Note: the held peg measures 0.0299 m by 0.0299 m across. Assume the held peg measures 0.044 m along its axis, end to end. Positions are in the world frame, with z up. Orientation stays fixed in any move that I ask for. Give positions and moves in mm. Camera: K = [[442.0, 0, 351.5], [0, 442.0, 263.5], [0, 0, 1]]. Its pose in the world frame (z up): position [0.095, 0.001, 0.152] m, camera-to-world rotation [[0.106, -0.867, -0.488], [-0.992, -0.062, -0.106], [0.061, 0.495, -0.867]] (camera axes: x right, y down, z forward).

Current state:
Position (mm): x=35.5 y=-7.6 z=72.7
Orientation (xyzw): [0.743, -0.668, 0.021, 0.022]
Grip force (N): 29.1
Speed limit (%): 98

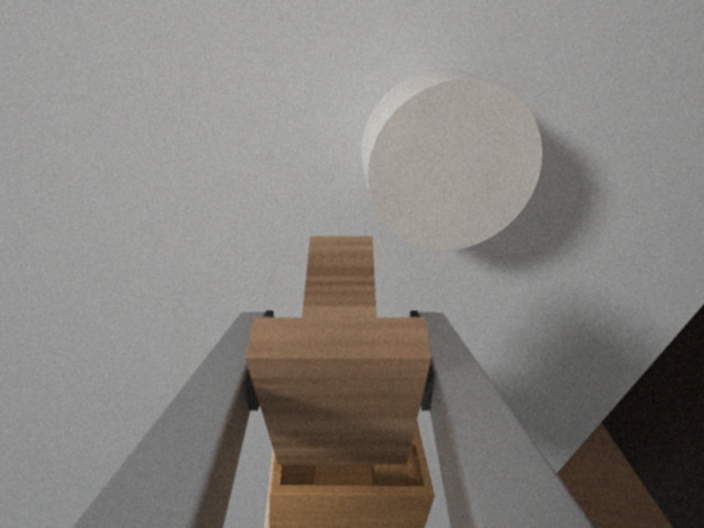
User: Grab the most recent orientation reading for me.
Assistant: [0.743, -0.668, 0.021, 0.022]

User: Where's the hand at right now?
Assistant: x=35.5 y=-7.6 z=72.7
